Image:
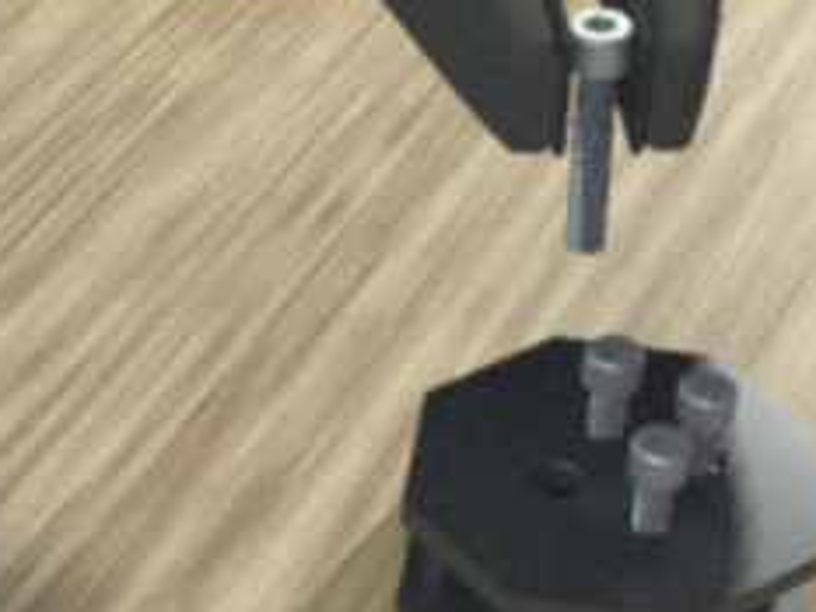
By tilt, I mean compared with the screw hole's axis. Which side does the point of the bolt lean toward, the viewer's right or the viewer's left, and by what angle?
The viewer's right, 2°
